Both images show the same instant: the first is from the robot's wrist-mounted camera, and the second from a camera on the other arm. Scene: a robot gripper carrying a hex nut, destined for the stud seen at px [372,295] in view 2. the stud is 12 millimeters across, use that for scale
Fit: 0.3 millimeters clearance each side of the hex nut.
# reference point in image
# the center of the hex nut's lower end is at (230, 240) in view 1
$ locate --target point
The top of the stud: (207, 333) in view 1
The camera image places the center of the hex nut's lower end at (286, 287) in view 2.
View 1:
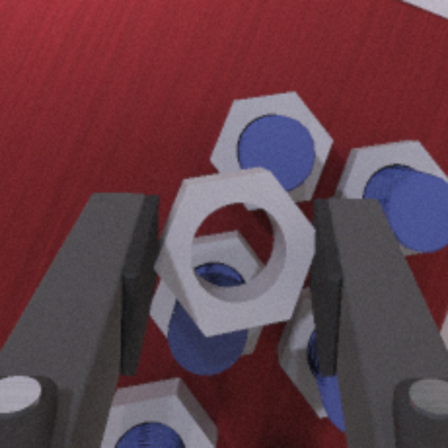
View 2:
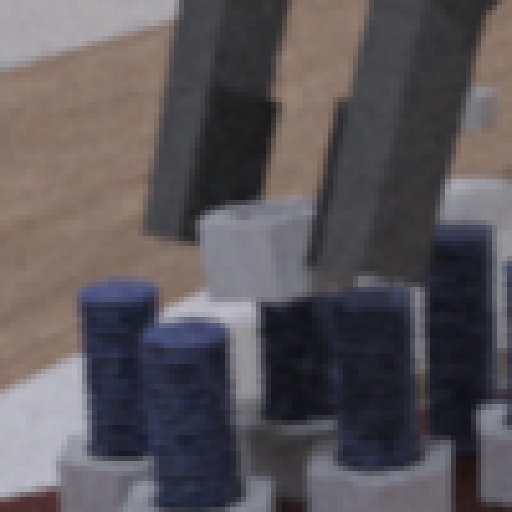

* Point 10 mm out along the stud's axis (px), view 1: (204, 351)
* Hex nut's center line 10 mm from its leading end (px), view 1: (238, 251)
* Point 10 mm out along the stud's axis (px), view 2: (368, 222)
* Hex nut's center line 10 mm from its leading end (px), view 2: (276, 211)
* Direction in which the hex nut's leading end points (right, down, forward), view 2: [0.11, 0.97, 0.20]
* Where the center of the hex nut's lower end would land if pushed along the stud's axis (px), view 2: (287, 315)
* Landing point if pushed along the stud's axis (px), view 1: (230, 237)
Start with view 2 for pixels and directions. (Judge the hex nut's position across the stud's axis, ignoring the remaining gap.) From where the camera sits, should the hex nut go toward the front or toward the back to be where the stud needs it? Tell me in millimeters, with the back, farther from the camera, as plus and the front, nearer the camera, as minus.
+7.8 mm
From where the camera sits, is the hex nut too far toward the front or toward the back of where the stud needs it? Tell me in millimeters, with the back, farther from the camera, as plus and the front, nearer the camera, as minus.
-7.8 mm
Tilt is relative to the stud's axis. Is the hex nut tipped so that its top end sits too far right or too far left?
left
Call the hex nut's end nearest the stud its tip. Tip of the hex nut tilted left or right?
Right
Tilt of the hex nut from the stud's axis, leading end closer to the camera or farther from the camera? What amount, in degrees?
5° closer
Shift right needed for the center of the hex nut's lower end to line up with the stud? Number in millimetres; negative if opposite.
11.3
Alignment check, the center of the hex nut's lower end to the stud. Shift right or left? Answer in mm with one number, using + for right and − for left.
11.3
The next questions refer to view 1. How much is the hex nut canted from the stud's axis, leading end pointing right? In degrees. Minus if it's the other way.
-7
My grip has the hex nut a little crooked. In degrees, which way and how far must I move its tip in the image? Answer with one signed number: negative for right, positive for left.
-7°
